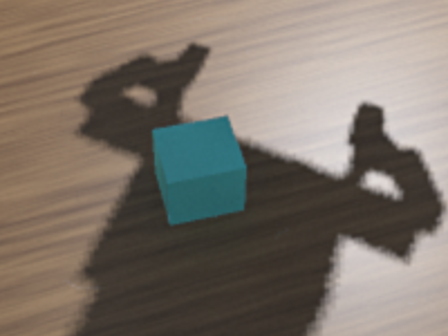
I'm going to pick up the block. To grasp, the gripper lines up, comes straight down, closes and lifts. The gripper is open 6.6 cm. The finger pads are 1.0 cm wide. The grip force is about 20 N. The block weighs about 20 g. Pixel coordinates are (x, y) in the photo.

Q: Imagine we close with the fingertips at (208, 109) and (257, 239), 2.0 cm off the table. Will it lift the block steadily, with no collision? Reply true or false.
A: true
